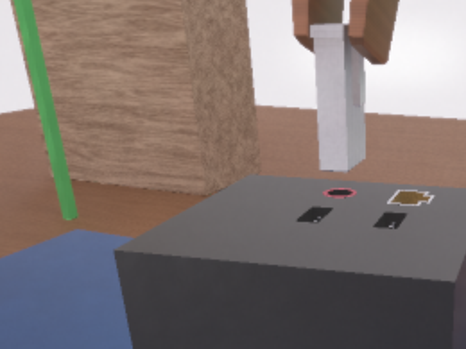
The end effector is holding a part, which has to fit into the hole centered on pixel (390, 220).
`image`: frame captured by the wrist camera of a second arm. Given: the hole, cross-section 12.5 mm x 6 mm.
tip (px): (343, 164)
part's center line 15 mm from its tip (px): (341, 85)
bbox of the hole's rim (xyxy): [372, 211, 408, 229]
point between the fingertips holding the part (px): (343, 55)
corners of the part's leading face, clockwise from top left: (320, 171), (340, 157), (365, 159), (347, 172)
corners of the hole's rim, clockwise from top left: (385, 211), (408, 213), (396, 229), (372, 227)
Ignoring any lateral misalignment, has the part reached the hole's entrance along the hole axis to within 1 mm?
no
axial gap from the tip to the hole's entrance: 19.3 mm
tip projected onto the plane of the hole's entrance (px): (346, 256)
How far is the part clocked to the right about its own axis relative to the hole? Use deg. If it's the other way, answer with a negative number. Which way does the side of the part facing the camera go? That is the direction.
-0.7
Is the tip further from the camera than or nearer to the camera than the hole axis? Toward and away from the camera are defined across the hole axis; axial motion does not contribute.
nearer
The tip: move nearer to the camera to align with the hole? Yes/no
no
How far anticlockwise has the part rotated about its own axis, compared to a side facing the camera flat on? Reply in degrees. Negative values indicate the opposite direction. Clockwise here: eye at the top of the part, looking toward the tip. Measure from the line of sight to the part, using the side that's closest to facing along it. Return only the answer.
-18.6
